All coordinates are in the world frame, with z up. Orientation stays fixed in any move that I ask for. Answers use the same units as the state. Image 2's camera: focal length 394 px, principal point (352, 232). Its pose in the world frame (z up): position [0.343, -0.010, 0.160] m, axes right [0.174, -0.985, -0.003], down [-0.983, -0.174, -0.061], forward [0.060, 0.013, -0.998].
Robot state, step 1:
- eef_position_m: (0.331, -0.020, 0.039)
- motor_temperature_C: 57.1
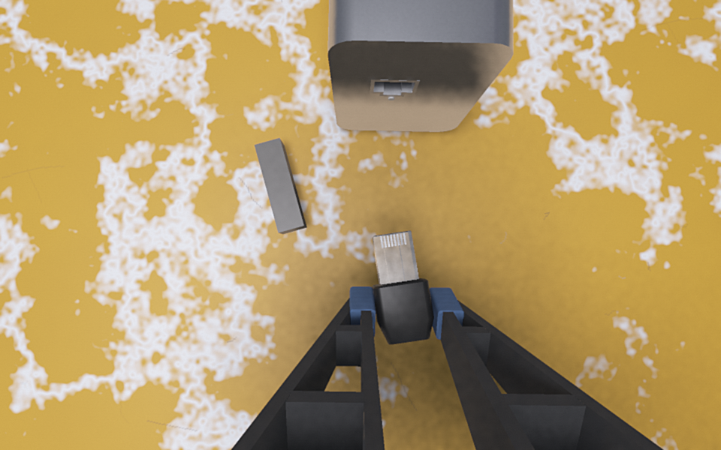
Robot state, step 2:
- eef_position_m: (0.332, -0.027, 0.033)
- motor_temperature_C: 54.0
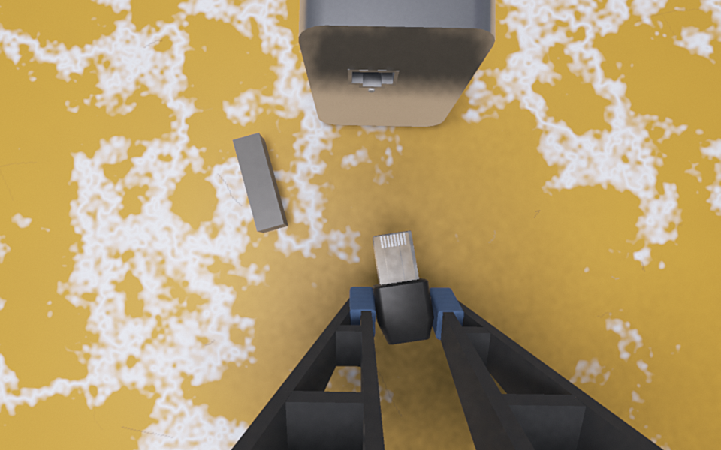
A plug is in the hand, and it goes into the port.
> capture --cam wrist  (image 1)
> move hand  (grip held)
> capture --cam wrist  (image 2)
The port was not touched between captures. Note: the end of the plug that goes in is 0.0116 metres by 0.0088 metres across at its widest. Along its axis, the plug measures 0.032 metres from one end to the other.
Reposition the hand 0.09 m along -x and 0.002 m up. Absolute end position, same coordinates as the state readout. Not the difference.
(0.242, -0.027, 0.035)
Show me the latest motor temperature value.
54.0 C
